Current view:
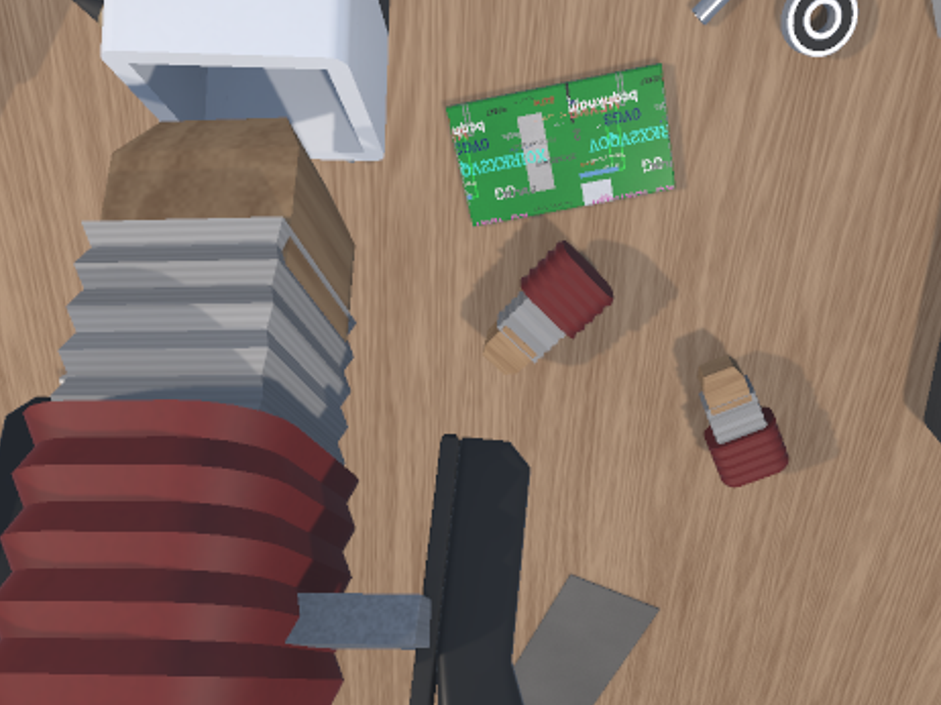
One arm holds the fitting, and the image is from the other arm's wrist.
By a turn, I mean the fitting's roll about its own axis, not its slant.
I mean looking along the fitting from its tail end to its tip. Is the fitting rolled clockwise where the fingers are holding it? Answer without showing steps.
No
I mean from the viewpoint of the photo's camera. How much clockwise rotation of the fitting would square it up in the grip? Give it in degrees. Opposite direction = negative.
6
